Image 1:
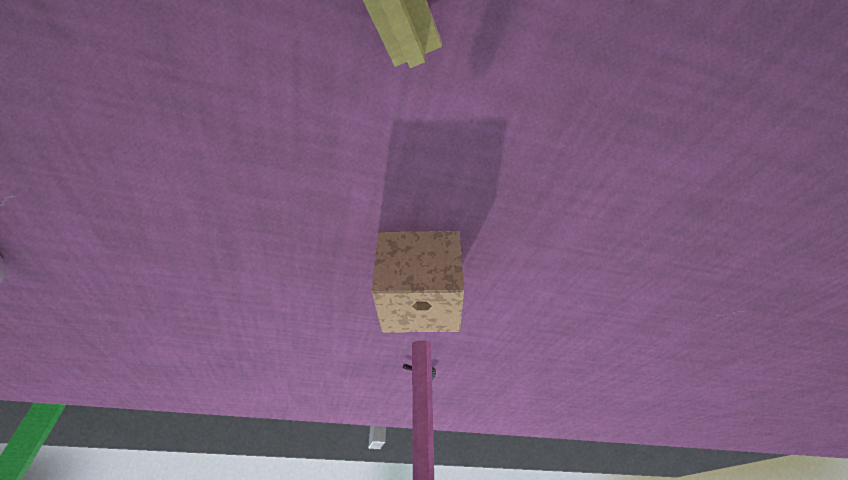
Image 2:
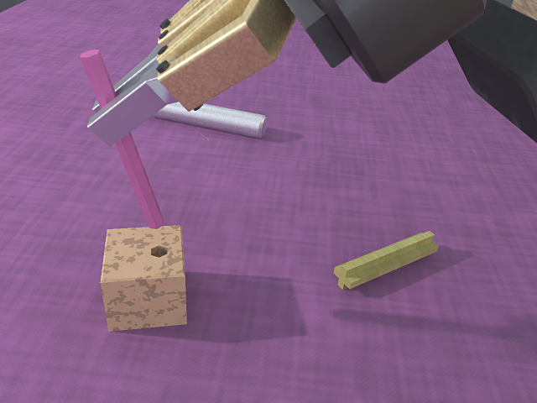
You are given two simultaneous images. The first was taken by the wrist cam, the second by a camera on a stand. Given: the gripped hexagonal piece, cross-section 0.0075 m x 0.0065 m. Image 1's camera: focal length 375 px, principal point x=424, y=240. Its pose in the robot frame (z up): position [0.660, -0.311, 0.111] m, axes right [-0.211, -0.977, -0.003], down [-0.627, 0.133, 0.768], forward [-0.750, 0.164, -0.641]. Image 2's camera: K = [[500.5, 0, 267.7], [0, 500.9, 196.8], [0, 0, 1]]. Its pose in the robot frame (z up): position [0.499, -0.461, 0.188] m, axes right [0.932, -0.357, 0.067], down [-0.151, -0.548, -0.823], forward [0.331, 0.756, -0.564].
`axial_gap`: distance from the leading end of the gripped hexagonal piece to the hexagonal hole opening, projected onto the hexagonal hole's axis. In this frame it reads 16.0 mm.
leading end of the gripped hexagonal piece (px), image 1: x=421, y=342
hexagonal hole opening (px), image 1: x=421, y=306
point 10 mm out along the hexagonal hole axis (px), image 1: x=421, y=328
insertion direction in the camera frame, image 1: [0.00, -0.77, 0.64]
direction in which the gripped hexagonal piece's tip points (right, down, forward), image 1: [-0.02, -0.90, 0.44]
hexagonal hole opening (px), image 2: x=159, y=251
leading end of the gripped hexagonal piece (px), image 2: x=156, y=224
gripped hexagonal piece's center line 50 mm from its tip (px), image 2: x=118, y=127
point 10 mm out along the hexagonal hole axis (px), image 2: x=157, y=234
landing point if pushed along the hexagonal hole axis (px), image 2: x=158, y=251
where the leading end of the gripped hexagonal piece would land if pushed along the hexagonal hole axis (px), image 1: x=421, y=306
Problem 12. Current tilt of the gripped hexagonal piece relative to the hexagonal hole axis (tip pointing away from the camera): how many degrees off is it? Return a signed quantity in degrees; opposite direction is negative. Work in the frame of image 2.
0
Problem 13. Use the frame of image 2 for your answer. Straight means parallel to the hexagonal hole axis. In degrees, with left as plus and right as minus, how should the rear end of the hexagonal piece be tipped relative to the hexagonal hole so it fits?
-14°
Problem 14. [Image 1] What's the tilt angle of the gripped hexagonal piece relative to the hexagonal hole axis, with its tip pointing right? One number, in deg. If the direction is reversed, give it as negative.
-1
